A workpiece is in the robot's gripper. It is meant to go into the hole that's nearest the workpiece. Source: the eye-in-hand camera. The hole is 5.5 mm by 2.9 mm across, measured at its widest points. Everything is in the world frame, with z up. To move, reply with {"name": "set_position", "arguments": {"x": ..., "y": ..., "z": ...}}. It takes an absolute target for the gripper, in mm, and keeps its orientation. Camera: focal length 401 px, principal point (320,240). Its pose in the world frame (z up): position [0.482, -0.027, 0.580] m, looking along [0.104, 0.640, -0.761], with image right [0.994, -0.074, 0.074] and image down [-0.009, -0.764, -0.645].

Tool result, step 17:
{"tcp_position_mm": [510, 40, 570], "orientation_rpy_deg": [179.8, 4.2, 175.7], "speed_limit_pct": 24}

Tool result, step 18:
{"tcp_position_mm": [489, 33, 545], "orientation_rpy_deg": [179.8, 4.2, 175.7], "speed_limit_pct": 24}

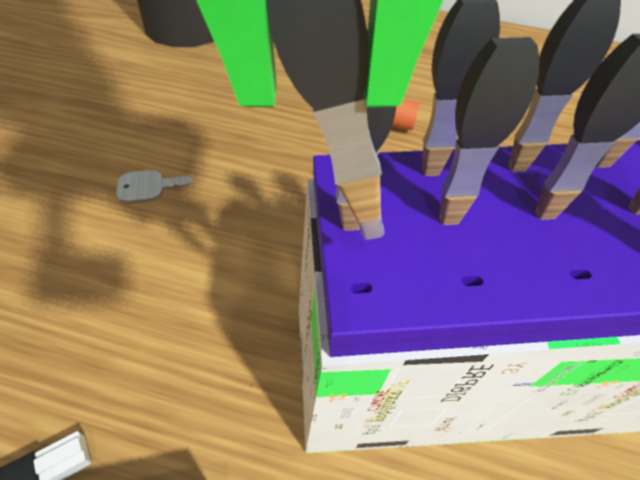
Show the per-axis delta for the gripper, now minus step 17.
[-21, -7, -25]
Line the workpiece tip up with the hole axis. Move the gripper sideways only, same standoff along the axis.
{"name": "set_position", "arguments": {"x": 487, "y": 30, "z": 545}}
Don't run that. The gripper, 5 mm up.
{"name": "set_position", "arguments": {"x": 489, "y": 33, "z": 550}}
